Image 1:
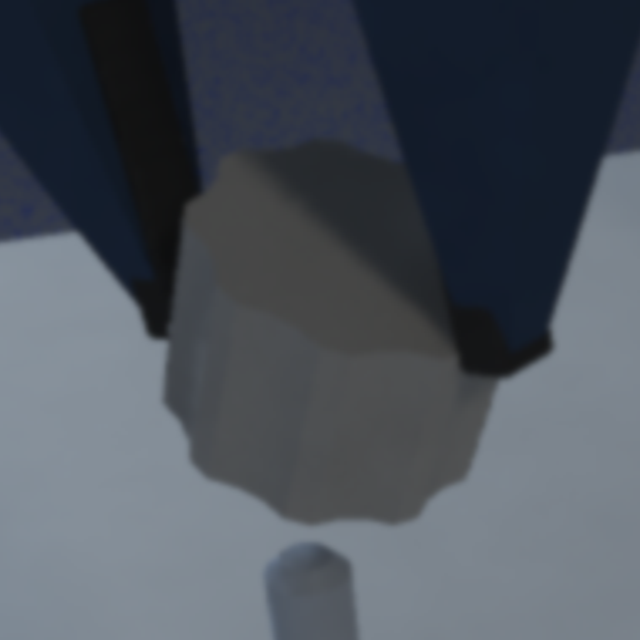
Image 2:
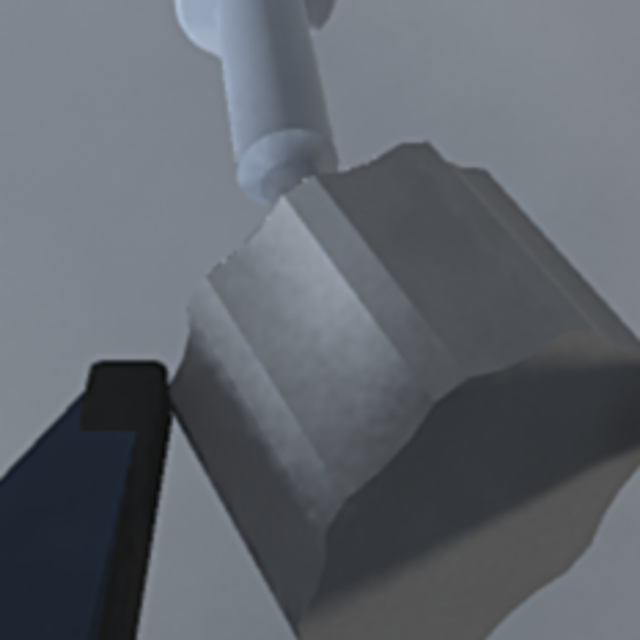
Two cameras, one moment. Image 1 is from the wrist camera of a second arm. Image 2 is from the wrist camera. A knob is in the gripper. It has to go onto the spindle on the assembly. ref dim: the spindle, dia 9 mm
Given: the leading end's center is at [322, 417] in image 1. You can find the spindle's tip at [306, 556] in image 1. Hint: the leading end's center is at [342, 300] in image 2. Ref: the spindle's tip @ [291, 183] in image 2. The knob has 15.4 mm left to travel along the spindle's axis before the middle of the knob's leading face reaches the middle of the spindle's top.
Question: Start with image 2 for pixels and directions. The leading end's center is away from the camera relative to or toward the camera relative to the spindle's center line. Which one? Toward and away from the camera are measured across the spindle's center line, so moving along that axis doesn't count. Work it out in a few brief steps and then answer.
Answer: Image 2: leading end at [342, 300], spindle at [291, 183]
Image 1: leading end at [322, 417], spindle at [306, 556]
Let g be the gap along the axis, d the offset away from image 2's camera, and s the offset to the right in image 2
s ≈ 2.3 mm
In image 2 it looks 9.4 mm out along the axis: 0.7 g + 0.71 d - 0.01 s = 9.4
In image 1 it looks 13.0 mm out along the axis: 0.85 g - 0.41 d - 0.34 s = 13.0
Solving: g = 15.3 mm, d = -1.8 mm
=> toward

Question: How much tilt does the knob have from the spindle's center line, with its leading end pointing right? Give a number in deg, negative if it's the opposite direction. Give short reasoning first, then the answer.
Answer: Leading end at [342, 300]
20 mm back along its center line: [488, 503]
If it were straight, that would be at [390, 537]
The difference has a component of 104.0 px right
At about 14.96 px/mm, that's 104.0 / 14.96 = 7.0 mm
Its rear end leans asin(7.0 / 20) = 20° that way, so its leading end points left
=> -20

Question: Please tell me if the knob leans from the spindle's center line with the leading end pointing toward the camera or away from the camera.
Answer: toward

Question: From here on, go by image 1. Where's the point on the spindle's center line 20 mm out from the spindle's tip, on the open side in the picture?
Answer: [284, 376]

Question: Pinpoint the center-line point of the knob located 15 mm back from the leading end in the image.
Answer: [350, 294]

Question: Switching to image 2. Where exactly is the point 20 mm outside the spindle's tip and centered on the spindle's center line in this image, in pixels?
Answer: [325, 373]

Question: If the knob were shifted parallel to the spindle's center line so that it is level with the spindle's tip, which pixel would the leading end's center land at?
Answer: [314, 160]

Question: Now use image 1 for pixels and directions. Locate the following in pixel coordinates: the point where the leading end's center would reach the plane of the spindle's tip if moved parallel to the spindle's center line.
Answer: [336, 553]

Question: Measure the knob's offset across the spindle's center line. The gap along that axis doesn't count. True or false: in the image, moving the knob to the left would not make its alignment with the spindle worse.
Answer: True

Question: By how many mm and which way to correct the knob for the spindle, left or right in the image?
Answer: 3.1 mm left
